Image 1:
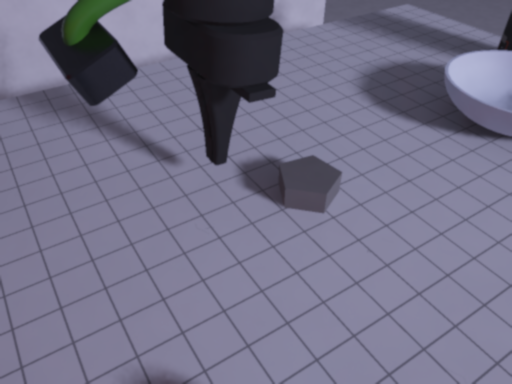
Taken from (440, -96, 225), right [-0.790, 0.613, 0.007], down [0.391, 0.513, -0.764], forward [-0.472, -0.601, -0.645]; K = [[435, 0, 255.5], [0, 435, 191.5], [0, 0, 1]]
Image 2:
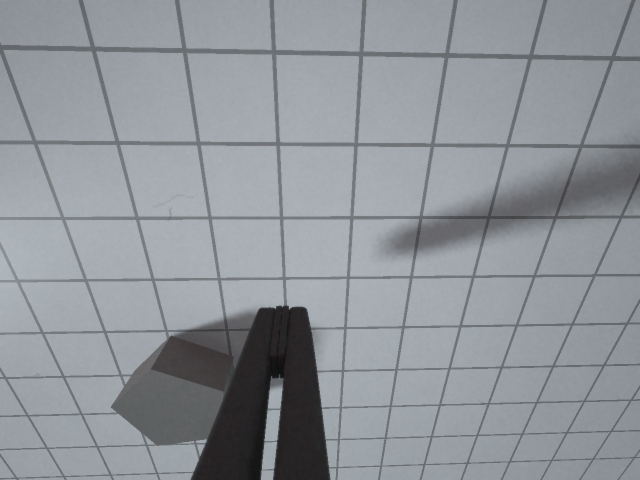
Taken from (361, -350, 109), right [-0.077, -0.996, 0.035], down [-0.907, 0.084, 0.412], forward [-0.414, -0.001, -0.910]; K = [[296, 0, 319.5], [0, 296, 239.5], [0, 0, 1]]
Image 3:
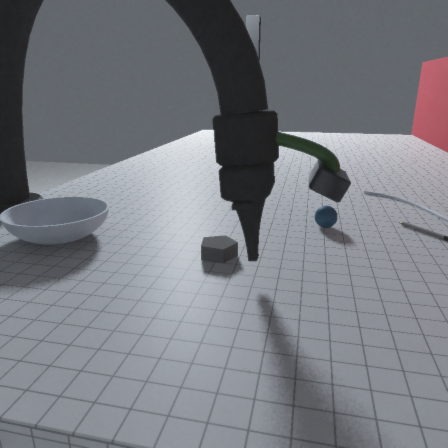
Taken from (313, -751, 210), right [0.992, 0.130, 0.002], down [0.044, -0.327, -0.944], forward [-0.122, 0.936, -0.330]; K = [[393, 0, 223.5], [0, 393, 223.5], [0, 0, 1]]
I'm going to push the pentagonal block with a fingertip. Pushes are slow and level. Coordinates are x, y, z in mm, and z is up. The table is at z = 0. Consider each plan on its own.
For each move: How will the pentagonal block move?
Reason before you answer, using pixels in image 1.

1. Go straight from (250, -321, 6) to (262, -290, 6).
Center of mass: (308, 183)
Path: (268, 165) to (281, 189)
Looking along the push, its line passes 21 mm right of the center of mass.
Pushing on the right turns it counterclockwise.
Answer: It slides, and turns counterclockwise by about 40° (seen from above).

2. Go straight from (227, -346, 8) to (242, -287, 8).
Center of mass: (308, 183)
Path: (271, 141) to (303, 180)
The line of the push goes through the center of mass.
That leaves almost no lever to turn it.
Answer: It slides along with almost no turn.

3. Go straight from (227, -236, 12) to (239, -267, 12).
Center of mass: (308, 183)
Path: (365, 202) to (324, 187)
Looking along the push, its line passes 1 mm left of the center of mass.
That leaves almost no lever to turn it.
Answer: It slides along with almost no turn.

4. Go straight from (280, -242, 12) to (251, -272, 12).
Center of mass: (308, 183)
Path: (306, 228) to (308, 189)
The line of the push goes through the center of mass.
That leaves almost no lever to turn it.
Answer: It slides along with almost no turn.
